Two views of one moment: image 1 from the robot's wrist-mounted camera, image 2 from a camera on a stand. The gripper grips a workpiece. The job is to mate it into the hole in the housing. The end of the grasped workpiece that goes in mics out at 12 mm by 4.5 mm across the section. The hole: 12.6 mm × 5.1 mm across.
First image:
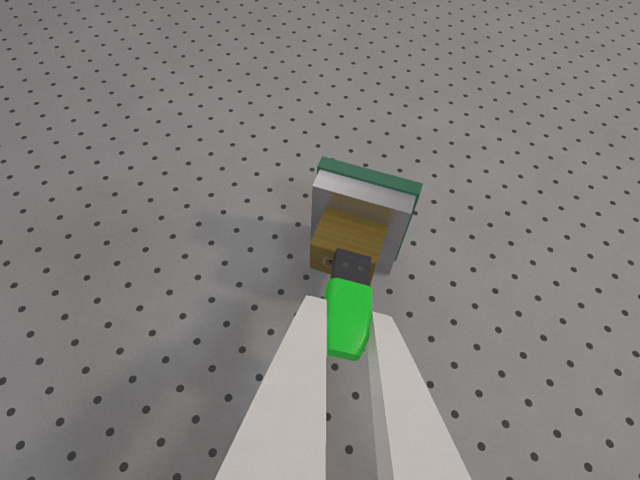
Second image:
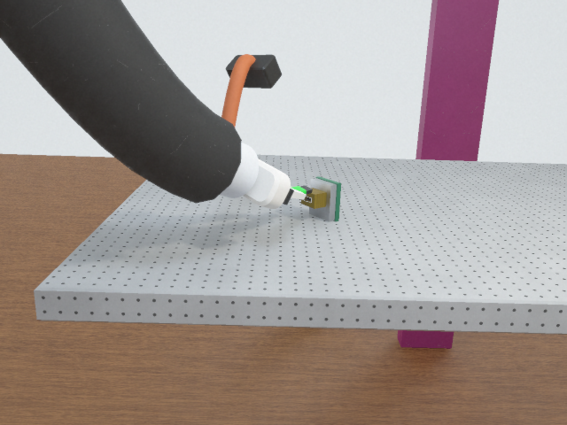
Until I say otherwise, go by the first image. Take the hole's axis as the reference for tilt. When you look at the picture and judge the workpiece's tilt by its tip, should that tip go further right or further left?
The tip should go further right.
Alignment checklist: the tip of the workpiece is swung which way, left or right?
left
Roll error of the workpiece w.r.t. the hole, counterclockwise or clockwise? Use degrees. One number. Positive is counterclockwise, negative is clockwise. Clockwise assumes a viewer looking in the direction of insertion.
-13
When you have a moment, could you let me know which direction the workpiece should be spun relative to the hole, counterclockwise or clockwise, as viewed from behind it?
Counterclockwise
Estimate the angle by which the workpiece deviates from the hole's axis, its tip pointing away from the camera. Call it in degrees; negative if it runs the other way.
2
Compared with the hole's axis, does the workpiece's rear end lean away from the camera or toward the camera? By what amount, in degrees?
Toward, 2°
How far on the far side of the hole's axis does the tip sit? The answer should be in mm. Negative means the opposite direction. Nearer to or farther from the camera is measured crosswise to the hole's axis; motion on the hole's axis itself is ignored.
-13
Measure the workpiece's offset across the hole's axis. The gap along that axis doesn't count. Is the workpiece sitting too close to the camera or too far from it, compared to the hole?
Too close
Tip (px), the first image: (352, 255)
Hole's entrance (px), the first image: (340, 266)
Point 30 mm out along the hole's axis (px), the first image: (313, 340)
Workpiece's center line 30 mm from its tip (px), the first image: (343, 340)
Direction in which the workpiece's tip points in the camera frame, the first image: [0.13, -0.81, 0.57]
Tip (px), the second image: (308, 189)
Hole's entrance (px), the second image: (307, 199)
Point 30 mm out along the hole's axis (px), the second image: (286, 202)
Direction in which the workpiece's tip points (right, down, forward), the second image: [0.68, -0.18, 0.71]
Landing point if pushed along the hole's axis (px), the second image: (310, 188)
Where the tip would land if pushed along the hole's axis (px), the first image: (354, 249)
